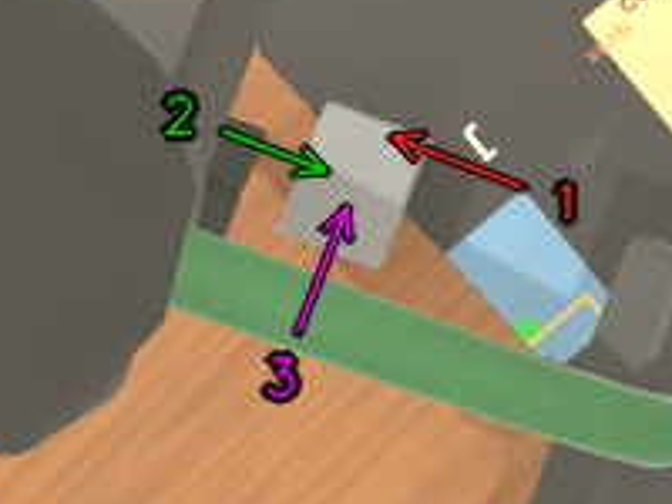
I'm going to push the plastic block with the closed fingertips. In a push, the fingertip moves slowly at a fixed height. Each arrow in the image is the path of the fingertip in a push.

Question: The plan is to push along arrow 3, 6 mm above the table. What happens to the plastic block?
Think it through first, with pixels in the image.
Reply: The push goes from (297, 332) to (346, 208).
In the image, it goes mostly up.
The center of mass is at (355, 184).
The push's line passes through the center of mass.
Pushing up, through the center of mass, slides it with almost no turn.
Answer: It slides along with almost no turn.
